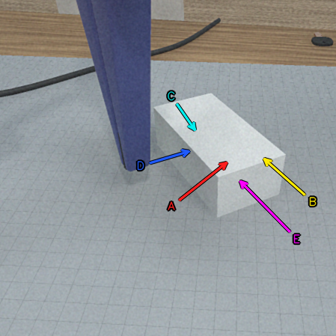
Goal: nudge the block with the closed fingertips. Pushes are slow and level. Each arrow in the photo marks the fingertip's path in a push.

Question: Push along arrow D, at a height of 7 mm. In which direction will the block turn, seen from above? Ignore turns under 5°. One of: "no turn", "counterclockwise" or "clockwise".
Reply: clockwise
